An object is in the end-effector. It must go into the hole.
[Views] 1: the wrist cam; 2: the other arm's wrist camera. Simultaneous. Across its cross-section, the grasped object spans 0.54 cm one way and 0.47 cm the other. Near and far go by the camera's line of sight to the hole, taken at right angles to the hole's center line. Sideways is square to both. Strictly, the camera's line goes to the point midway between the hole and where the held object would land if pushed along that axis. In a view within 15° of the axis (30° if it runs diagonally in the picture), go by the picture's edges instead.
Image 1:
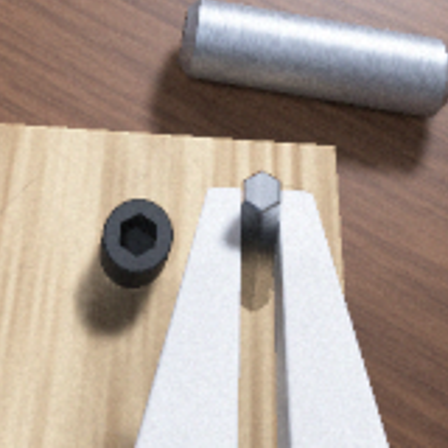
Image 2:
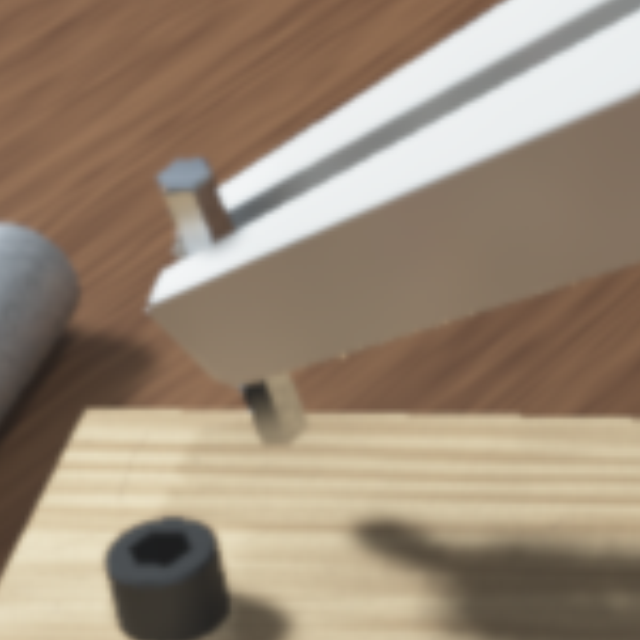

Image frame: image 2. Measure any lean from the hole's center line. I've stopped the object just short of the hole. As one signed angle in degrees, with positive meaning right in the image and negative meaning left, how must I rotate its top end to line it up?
8°

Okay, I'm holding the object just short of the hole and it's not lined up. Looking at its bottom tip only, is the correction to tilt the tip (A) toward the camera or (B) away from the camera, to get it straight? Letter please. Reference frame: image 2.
A

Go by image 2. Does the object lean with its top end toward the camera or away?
toward

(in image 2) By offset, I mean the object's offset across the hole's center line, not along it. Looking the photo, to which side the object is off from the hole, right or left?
Right

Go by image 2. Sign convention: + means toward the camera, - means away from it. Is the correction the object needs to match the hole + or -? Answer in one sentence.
The correction is +.

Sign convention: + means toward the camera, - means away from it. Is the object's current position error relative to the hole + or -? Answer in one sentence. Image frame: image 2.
The error is -.

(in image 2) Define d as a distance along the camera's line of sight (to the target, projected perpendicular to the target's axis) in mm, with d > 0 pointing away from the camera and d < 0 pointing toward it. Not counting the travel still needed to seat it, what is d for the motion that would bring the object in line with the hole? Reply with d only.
-12.9
